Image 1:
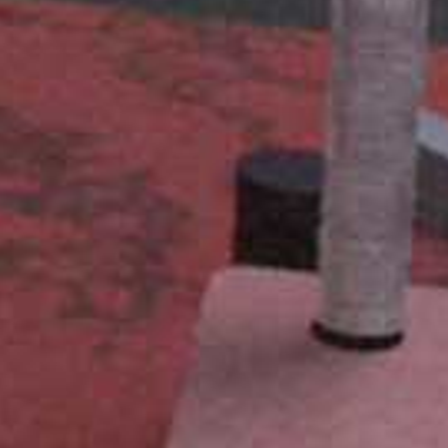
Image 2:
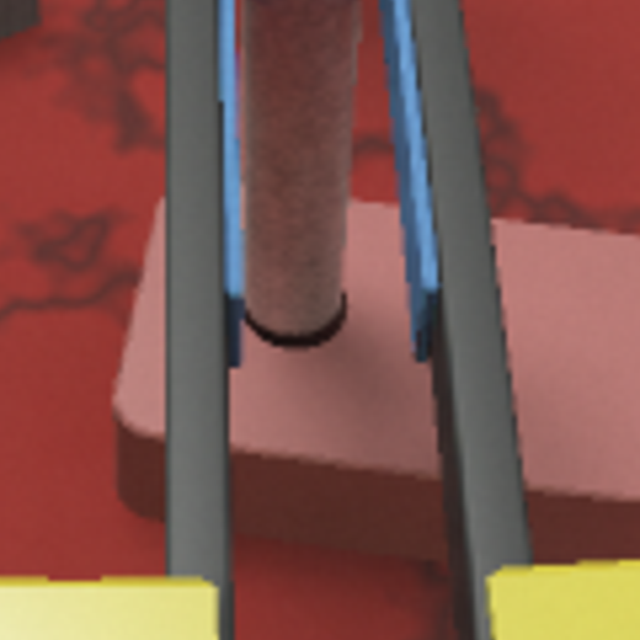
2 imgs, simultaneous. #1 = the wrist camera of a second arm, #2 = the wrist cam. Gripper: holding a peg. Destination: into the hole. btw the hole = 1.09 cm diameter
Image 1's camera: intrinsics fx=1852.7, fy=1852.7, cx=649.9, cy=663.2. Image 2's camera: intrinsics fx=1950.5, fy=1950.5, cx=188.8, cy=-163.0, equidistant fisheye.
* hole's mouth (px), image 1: x=357, y=332
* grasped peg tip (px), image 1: x=360, y=318
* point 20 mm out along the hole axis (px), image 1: x=370, y=162
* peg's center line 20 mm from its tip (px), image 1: x=371, y=145
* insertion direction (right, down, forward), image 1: [-0.16, 0.83, 0.54]
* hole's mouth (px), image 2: x=294, y=305
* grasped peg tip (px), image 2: x=292, y=293
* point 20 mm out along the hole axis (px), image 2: x=307, y=184
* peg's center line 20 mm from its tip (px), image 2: x=296, y=172
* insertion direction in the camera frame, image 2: [-0.02, 0.75, 0.66]
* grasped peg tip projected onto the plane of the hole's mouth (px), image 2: x=291, y=302
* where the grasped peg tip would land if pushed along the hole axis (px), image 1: x=359, y=331
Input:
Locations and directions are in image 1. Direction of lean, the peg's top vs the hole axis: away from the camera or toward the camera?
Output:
away
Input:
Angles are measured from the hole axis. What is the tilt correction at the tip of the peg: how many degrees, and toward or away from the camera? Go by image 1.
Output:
2.2° away from the camera
